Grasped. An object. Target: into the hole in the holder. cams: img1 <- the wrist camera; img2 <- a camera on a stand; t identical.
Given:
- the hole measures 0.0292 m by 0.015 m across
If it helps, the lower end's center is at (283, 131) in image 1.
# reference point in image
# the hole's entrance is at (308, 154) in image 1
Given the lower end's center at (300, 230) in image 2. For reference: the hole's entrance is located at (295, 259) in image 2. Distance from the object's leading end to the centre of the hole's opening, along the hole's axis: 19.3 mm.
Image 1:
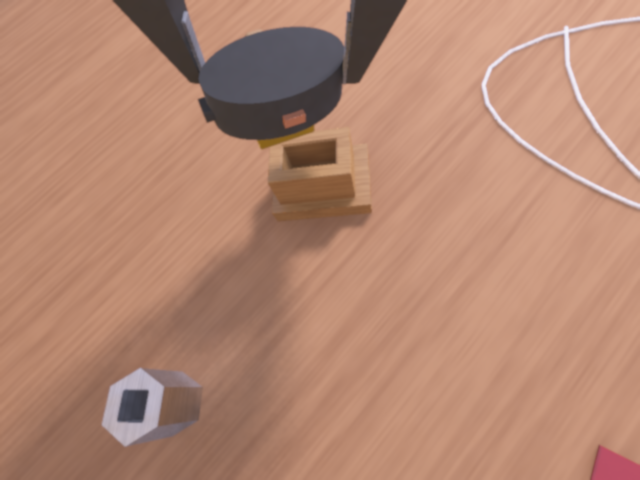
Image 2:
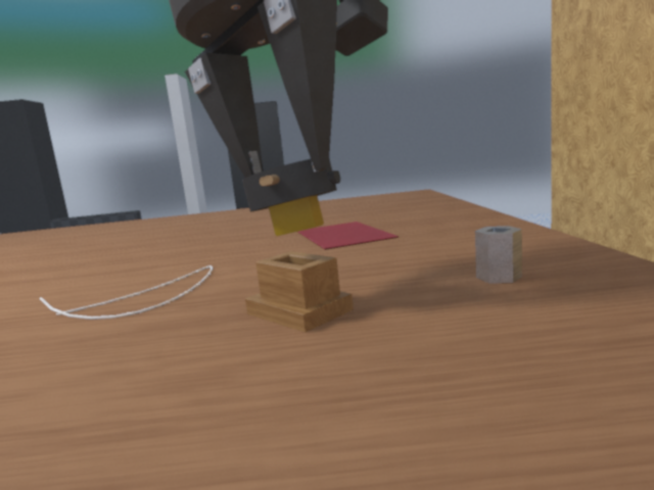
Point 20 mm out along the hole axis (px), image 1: (299, 128)
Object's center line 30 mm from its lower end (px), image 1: (275, 80)
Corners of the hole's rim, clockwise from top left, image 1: (282, 145), (335, 139), (335, 162), (281, 169)
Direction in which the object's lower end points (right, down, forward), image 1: [0.00, 0.40, 0.92]
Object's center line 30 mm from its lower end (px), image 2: (288, 182)
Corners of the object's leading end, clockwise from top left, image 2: (276, 236), (286, 233), (323, 225), (314, 227)
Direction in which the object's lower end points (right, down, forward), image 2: [0.24, 0.97, 0.07]
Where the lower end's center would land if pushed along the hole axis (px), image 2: (303, 261)
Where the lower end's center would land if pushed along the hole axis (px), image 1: (293, 155)
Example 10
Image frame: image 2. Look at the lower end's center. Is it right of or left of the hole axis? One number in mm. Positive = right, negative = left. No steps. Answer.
+5
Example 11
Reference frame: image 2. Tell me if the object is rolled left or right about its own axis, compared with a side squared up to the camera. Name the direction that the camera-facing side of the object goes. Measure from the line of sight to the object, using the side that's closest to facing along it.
Left
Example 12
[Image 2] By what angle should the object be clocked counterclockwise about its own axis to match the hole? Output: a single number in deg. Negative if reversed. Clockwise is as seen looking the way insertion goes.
-23
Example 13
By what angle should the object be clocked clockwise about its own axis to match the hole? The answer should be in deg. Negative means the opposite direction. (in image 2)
+23
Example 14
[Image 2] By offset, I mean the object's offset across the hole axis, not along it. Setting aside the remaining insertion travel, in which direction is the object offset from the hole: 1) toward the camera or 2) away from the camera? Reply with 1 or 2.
1
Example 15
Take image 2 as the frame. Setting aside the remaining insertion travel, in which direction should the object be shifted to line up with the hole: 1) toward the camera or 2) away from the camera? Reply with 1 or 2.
2
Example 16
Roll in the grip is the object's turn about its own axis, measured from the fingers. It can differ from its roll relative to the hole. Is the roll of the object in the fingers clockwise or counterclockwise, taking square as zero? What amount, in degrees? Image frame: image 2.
Counterclockwise, 23 deg
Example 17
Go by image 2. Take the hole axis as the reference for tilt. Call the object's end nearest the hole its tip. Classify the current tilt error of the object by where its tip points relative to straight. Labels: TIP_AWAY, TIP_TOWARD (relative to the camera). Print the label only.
TIP_TOWARD
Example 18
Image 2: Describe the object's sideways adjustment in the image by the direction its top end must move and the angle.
Right, 7°
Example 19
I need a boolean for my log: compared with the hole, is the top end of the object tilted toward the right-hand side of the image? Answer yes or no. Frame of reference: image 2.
no
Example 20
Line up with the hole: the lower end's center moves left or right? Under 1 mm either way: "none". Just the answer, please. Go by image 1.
Right
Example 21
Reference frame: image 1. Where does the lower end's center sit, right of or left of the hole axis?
Left
